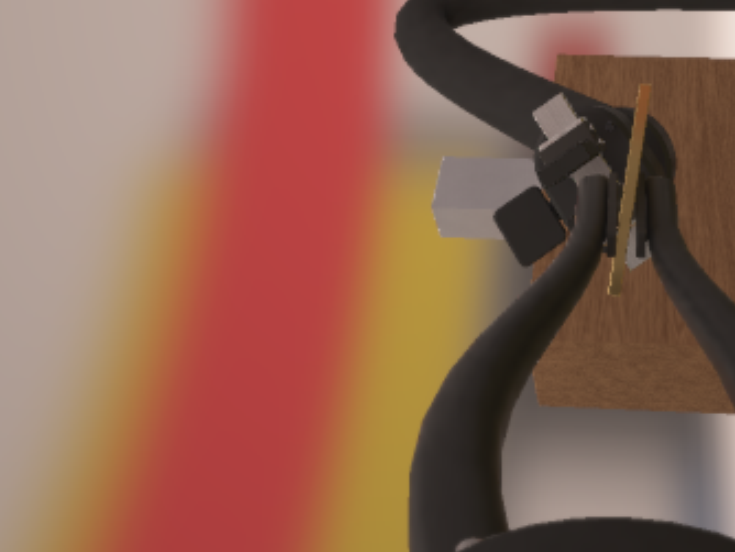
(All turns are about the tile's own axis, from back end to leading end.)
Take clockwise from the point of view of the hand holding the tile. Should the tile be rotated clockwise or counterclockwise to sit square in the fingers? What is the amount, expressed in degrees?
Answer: counterclockwise, 8 degrees

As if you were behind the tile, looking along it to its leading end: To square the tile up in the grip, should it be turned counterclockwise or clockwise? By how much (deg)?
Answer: counterclockwise, 8 degrees

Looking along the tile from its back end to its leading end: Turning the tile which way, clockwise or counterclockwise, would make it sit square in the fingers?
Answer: counterclockwise

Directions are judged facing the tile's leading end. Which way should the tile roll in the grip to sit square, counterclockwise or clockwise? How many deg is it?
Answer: clockwise, 8 degrees
